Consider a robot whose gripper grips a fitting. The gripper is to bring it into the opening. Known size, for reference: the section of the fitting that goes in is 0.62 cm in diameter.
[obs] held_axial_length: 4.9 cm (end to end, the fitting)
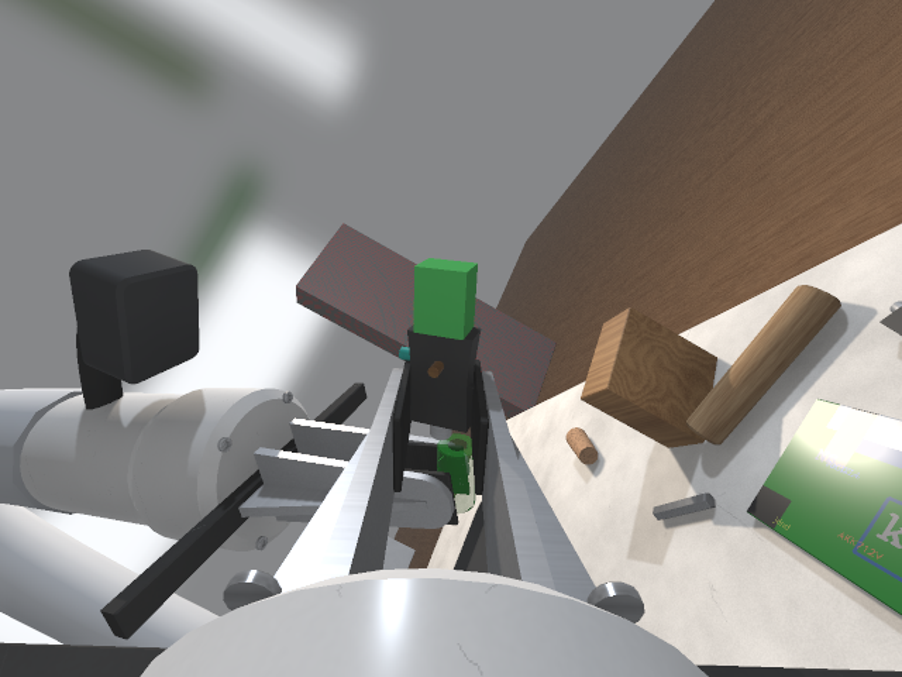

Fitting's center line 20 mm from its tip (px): (443, 371)
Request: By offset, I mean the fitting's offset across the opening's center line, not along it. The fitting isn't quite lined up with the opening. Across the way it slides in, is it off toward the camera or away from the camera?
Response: toward
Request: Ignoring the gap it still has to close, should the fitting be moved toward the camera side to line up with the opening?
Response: No
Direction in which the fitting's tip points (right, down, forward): [-0.03, 0.92, 0.40]
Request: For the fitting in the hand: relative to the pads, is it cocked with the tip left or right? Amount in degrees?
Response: 0 deg
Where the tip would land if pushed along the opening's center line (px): (440, 468)
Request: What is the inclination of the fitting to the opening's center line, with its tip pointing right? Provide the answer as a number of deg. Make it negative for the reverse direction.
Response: -1
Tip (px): (440, 434)
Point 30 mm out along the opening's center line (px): (459, 360)
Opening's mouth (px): (457, 444)
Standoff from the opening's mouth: 12 mm
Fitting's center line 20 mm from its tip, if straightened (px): (441, 371)
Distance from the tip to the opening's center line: 13 mm
